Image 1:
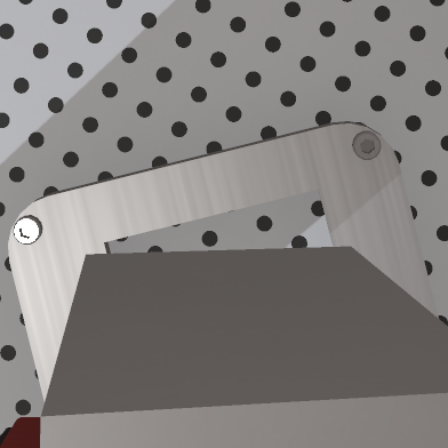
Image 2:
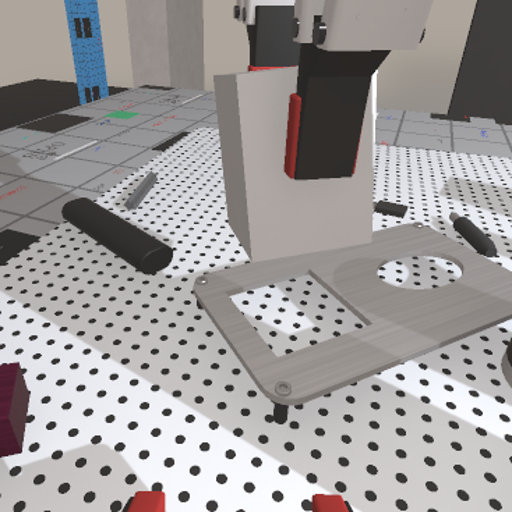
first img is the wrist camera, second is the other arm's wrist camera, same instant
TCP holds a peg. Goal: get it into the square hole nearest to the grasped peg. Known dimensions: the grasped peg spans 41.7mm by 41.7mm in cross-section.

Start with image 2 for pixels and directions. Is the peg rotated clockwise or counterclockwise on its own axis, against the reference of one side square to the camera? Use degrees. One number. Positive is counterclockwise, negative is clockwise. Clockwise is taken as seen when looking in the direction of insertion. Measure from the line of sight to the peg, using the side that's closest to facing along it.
17
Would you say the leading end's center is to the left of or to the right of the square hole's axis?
Left
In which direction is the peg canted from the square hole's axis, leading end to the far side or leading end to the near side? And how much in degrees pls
Near side, 7 degrees
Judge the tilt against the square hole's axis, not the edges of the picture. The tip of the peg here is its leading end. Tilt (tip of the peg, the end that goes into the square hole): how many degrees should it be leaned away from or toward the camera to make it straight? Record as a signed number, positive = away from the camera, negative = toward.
7°
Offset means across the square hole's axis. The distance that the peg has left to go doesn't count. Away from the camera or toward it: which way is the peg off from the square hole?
toward
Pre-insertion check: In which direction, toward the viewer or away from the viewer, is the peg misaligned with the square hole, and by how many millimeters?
Toward the viewer, 3 mm
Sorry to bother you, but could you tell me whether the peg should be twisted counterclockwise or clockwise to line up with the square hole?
Counterclockwise
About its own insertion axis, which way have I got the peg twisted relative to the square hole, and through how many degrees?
Clockwise, through 15 degrees.
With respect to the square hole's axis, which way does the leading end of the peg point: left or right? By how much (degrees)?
Right, 8 degrees
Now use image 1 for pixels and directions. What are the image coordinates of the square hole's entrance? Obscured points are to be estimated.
x=238, y=323
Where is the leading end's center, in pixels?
x=220, y=388
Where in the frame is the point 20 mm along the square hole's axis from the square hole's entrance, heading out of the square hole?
x=233, y=369
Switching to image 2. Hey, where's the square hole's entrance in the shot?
x=295, y=307
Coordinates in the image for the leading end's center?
x=293, y=232
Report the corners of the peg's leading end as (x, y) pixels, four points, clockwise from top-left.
x=228, y=224, x=324, y=209, x=371, y=242, x=252, y=262
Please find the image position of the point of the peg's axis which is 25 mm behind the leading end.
x=290, y=166
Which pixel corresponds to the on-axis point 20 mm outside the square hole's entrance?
x=300, y=267
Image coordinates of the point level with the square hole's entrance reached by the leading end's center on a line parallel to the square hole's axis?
x=285, y=310
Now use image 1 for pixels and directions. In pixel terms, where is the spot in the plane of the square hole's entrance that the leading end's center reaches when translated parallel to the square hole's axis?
x=231, y=299
